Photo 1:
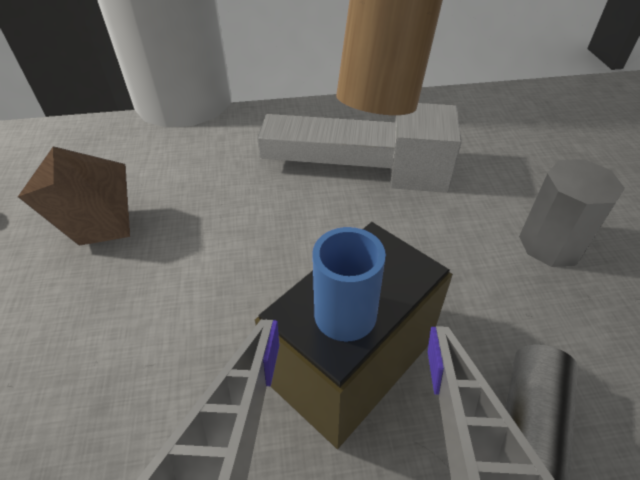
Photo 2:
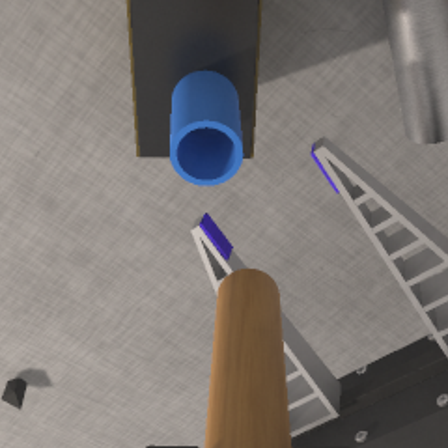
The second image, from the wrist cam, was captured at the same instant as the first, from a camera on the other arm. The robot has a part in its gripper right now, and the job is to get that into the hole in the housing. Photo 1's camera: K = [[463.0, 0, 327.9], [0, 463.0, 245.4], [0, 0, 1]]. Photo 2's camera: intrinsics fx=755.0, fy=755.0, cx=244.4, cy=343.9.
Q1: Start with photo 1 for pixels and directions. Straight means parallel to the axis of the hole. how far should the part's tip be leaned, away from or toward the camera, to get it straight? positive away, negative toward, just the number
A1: +14°
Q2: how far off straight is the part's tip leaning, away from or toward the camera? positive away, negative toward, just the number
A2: -14°
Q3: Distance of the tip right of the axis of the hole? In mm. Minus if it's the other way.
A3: 4.3
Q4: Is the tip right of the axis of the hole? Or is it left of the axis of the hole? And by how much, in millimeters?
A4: right, 4.3 mm
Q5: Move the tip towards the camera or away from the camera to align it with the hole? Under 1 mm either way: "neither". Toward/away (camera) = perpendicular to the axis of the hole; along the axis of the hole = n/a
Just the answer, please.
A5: away
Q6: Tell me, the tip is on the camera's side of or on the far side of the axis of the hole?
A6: camera's side
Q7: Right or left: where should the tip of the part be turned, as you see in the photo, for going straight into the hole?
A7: right
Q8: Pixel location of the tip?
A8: (376, 100)
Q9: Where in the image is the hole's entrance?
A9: (348, 253)
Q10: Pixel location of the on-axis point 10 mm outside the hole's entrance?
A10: (349, 231)
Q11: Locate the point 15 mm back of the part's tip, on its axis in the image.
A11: (391, 21)
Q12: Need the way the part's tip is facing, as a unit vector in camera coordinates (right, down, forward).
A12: [-0.13, 0.82, 0.56]
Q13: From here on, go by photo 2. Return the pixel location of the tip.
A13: (248, 297)
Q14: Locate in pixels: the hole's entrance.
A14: (206, 154)
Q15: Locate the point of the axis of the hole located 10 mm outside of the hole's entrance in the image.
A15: (206, 171)
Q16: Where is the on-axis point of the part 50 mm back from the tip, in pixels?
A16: (248, 401)
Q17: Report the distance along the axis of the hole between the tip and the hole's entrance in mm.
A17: 61.2 mm
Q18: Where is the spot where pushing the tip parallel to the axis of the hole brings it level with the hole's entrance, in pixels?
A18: (238, 173)
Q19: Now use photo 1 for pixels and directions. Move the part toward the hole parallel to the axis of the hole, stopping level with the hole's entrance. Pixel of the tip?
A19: (360, 283)
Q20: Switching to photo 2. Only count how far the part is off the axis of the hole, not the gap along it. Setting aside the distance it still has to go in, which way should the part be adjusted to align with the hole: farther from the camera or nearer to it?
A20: Nearer
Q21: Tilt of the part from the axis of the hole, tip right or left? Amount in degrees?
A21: right, 3 degrees
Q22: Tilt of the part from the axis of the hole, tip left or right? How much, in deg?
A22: right, 3 degrees
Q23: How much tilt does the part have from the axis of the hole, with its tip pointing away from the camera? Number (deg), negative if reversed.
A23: 15
